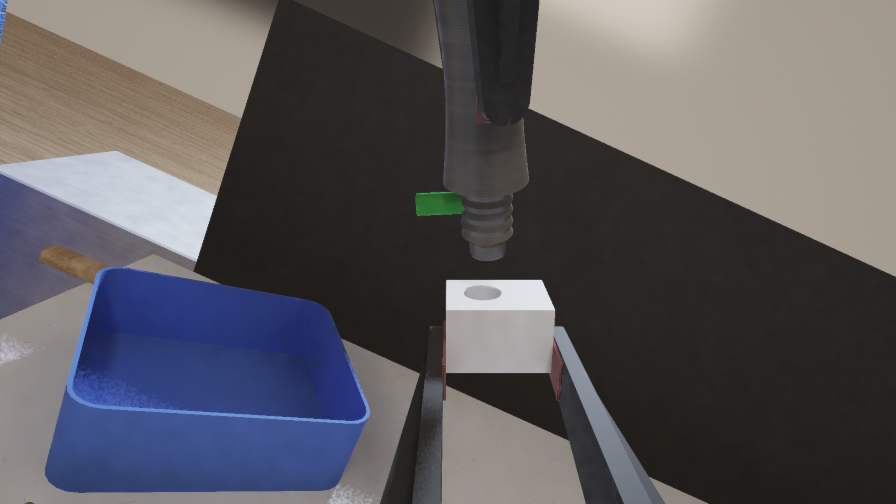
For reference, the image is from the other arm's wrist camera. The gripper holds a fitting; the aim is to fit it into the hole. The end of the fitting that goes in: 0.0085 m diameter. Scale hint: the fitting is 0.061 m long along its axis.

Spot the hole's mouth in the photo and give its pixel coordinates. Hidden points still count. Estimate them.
(482, 292)
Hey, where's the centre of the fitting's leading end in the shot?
(487, 252)
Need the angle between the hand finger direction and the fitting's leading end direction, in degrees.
0
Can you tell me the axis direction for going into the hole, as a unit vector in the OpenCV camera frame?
[0.00, 0.95, 0.32]
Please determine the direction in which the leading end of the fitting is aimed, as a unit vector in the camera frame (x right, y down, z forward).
[0.06, 0.86, 0.51]
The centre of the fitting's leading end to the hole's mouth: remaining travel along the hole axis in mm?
9.6 mm
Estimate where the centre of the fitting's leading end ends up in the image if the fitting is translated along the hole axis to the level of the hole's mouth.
(486, 289)
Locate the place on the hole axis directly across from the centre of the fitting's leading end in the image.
(483, 254)
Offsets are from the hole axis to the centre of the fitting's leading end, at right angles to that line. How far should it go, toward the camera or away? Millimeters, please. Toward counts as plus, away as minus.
+1.9 mm
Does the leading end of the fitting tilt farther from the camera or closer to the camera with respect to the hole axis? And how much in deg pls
13° farther
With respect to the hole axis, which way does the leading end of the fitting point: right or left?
right
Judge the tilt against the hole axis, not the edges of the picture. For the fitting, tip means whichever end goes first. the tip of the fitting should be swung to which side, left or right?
left
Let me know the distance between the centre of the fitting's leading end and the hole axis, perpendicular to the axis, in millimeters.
2.2
